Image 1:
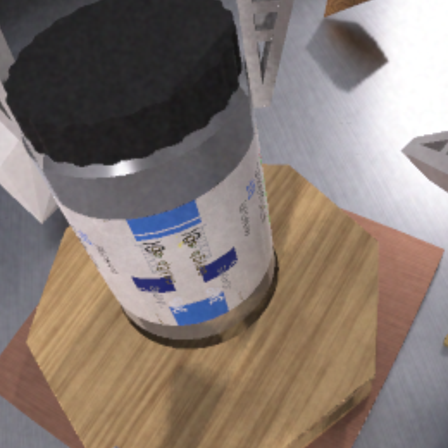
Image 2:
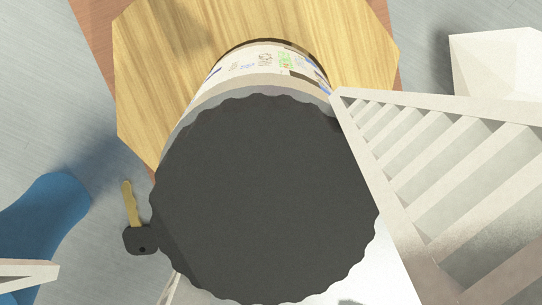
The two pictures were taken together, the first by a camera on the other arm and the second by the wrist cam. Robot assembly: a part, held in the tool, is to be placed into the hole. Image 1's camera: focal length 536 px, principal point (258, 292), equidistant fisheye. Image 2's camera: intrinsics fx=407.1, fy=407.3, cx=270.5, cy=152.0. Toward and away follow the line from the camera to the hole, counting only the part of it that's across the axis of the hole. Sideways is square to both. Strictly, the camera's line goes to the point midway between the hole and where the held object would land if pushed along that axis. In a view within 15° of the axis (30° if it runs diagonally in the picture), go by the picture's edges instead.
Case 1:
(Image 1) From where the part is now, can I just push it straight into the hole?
Yes. It's lined up and straight, so push it straight in.
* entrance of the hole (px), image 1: (196, 273)
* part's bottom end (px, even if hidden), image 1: (194, 268)
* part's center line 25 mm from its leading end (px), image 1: (178, 227)
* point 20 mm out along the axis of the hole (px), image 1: (184, 242)
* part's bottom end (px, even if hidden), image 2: (266, 106)
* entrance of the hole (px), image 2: (267, 104)
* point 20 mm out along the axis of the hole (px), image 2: (267, 117)
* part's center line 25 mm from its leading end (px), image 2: (265, 124)
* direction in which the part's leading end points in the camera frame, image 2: [-0.01, -0.39, 0.92]
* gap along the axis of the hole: 4.8 mm
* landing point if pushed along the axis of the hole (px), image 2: (266, 103)
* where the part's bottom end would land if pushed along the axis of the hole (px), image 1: (196, 275)

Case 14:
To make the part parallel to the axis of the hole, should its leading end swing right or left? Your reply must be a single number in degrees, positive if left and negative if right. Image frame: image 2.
0
